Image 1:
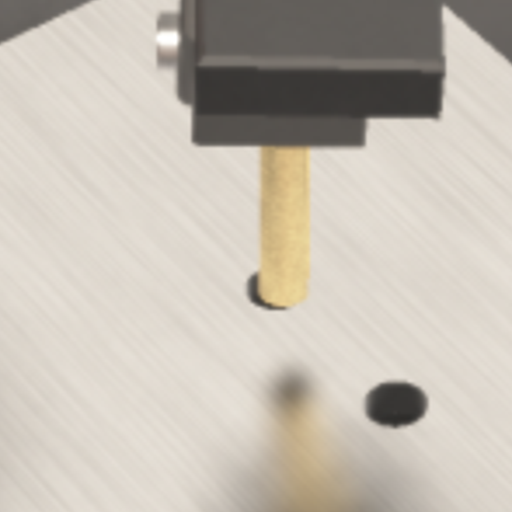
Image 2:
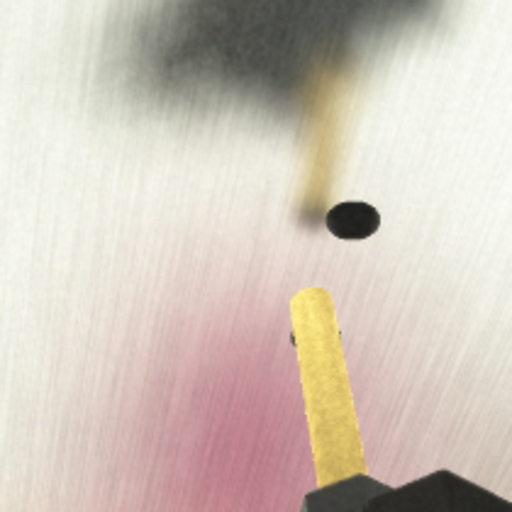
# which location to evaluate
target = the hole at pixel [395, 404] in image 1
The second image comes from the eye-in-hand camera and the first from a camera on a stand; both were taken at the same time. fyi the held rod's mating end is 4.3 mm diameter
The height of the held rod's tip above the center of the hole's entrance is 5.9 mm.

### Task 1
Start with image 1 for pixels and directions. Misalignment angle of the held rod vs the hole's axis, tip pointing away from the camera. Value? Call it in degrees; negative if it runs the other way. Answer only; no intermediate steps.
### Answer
-9
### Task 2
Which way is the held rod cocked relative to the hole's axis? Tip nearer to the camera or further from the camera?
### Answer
nearer
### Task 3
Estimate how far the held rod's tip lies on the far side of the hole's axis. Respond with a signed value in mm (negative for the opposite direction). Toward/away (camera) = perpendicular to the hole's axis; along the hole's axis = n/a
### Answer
8.5
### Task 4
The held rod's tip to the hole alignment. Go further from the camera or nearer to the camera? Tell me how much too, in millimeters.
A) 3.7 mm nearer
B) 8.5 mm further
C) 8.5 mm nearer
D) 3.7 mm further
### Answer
C
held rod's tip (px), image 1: (284, 291)
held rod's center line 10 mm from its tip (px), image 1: (284, 196)
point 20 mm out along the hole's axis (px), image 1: (387, 234)
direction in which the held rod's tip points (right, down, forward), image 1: [0.00, 0.87, 0.49]
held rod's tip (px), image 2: (311, 303)
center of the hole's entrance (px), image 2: (316, 337)
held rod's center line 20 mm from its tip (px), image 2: (343, 481)
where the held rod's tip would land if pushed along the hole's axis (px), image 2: (311, 257)
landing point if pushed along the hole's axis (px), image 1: (287, 340)
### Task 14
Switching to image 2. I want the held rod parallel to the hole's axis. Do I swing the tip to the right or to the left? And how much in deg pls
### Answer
right, 8 degrees
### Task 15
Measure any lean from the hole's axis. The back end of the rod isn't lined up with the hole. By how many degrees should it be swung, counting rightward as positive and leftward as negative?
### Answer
-8°
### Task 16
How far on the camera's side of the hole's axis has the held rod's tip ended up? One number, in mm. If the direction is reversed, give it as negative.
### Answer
12.4
